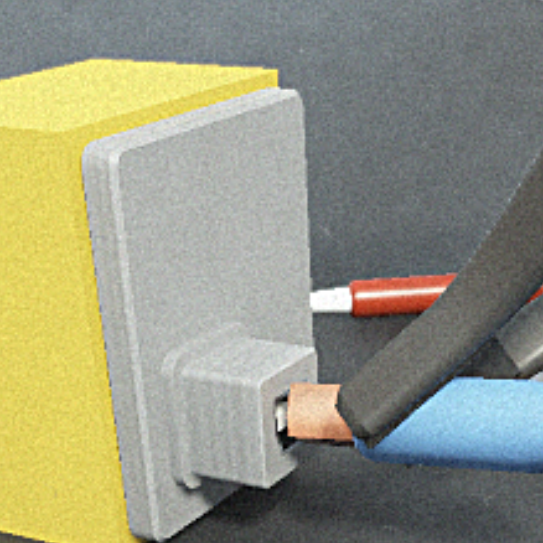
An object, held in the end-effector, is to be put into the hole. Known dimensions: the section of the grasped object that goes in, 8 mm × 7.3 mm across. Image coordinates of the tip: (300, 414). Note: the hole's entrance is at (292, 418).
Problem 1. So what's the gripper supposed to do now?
Swing the object's back end 5 degrees toward the bottom of the picture and 3 degrees further from the camera, pivoting on its tip. Twist it 30 degrees anticlockwise, as seen from its back end. Move the object 0.7 mm toward the bottom of the picture and 1.4 mm further from the camera. Then slide it straight in.
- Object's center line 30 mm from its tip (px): (490, 425)
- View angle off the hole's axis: 61 degrees
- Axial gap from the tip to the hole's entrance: 2.1 mm
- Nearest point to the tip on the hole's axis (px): (304, 420)
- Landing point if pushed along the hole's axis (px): (288, 412)
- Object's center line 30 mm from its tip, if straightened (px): (491, 447)
